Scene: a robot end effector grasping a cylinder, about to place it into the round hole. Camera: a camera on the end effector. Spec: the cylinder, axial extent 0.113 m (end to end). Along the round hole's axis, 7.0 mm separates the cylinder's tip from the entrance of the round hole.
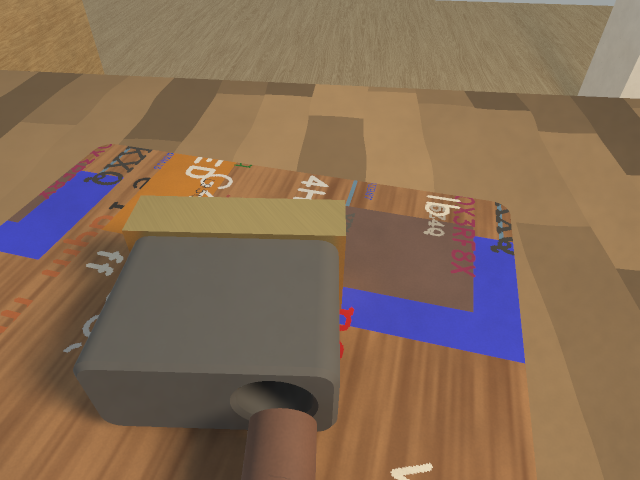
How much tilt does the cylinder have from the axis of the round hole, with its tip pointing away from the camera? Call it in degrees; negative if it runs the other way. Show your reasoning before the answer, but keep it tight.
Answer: If it were straight, the cylinder would be seen about 64° from end-on
It's seen about 67° from end-on
Its rear end leans 67 - 64 = 3° away from the camera, so its tip points toward the camera
Final answer: -3
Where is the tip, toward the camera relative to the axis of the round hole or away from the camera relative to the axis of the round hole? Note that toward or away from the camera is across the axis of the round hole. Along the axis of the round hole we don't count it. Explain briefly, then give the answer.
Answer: Tip at [283, 423], round hole at [274, 404]
Gap along the axis ≈ 7.0 mm
Pushed straight in, it lands at [284, 402]
Its miss has a component of 2.9 px toward the camera
Scale that way ≈ 1.53 px/mm
Offset = 2.9 / 1.53 = 1.9 mm
Final answer: toward
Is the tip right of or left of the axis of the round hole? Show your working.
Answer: Tip at [283, 423], round hole at [274, 404]
Gap along the axis ≈ 7.0 mm
Pushed straight in, it lands at [284, 402]
Its miss has a component of 10.5 px right
Scale that way ≈ 3.04 px/mm
Offset = 10.5 / 3.04 = 3.5 mm
Final answer: right
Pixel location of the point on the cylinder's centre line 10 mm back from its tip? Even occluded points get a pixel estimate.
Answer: [280, 456]
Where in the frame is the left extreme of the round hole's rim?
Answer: [234, 401]
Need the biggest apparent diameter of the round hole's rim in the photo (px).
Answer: 79 px
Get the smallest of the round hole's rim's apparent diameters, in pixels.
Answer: 39 px
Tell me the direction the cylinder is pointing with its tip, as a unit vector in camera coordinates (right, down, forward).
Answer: [0.03, -0.69, 0.72]
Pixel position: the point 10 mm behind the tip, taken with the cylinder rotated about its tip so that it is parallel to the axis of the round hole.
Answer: [280, 456]
